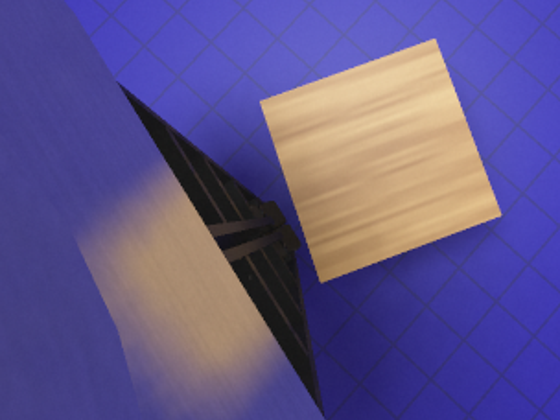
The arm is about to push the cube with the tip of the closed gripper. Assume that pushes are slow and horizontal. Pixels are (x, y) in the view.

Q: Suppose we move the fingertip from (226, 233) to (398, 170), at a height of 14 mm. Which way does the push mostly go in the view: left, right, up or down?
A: right

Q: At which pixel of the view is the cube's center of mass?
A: (382, 159)

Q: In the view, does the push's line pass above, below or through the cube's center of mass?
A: Below it

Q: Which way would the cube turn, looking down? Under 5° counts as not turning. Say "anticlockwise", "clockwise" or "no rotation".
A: anticlockwise
